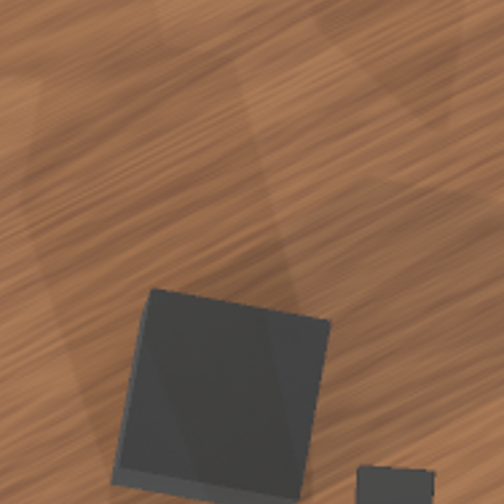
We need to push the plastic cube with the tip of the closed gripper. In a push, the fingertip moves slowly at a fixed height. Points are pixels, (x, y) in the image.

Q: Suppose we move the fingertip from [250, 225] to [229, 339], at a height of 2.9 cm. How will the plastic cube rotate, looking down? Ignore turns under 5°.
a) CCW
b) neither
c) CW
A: b
